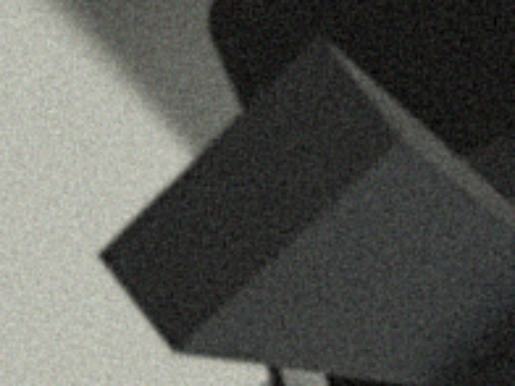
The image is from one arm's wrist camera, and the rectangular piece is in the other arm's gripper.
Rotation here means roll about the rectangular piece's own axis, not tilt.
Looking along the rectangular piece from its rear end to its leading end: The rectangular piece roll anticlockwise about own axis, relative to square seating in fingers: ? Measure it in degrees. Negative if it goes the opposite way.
-20
